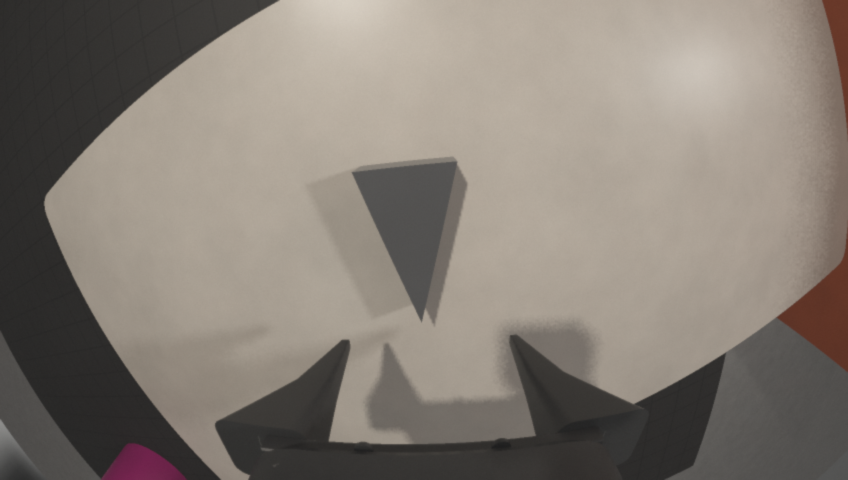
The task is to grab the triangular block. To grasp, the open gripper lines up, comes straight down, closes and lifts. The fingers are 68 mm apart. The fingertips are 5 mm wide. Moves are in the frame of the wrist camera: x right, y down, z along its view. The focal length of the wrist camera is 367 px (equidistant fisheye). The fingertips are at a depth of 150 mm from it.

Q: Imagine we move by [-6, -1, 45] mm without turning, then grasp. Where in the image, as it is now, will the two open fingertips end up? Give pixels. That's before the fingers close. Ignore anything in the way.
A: [356, 319] and [480, 316]

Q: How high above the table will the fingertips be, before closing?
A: 3 mm

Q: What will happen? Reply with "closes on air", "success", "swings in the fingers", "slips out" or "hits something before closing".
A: closes on air

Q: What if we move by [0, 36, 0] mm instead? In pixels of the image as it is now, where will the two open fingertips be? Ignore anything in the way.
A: [354, 418] and [504, 414]

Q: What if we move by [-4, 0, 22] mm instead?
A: [351, 330] and [491, 327]

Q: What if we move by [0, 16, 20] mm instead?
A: [358, 362] and [498, 358]
